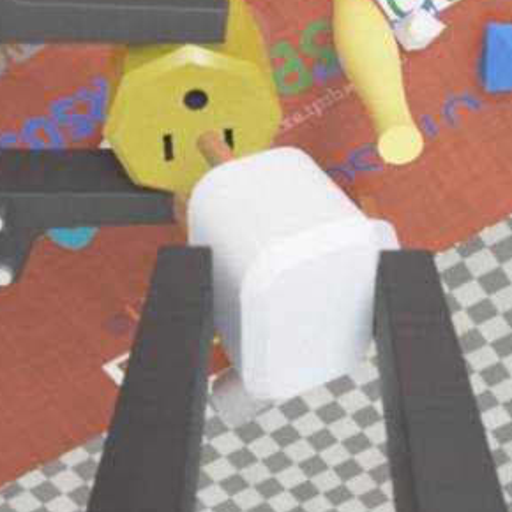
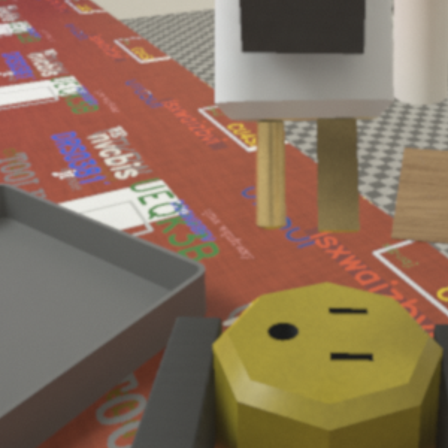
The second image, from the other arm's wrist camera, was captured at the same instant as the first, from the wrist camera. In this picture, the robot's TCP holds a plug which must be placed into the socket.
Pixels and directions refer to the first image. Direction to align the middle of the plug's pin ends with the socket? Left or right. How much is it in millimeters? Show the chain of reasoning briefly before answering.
Tip at (208, 167), socket at (197, 124)
Gap along the axis ≈ 18.0 mm
Pushed straight in, it lands at (202, 114)
Its miss has a component of 6.1 px right
Scale that way ≈ 4.87 px/mm
Offset = 6.1 / 4.87 = 1.3 mm
Answer: 1.3 mm left

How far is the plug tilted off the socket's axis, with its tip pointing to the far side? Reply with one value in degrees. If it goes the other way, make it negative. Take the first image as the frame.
1

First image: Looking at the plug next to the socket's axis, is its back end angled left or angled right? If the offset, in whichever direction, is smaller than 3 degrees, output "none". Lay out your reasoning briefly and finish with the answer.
Tip at (208, 167)
30 mm back along its center line: (281, 266)
If it were straight, that would be at (220, 286)
The difference has a component of 62.9 px right
At about 6.44 px/mm, that's 62.9 / 6.44 = 9.8 mm
Its back end leans asin(9.8 / 30) = 19° that way, so its tip points left
Answer: Right

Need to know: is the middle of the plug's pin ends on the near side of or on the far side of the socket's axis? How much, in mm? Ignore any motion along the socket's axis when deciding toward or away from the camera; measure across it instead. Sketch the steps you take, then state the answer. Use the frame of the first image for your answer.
The first image: tip at (208, 167), socket at (197, 124)
The second image: tip at (307, 227), socket at (318, 332)
Let g be the gap along the axis, d the offset away from the first image's camera, and s the offset to the right in the first image
s ≈ 1.2 mm
In the first image it looks 8.2 mm out along the axis: 0.55 g + 0.83 d - 0.01 s = 8.2
In the second image it looks 15.7 mm out along the axis: 0.84 g + 0.02 d + 0.55 s = 15.7
Solving: g = 18.0 mm, d = -2.0 mm
Answer: 2.0 mm to the near side
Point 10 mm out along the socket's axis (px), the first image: (200, 152)
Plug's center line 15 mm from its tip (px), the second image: (306, 133)
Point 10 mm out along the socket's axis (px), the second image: (320, 276)
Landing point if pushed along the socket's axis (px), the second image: (305, 327)
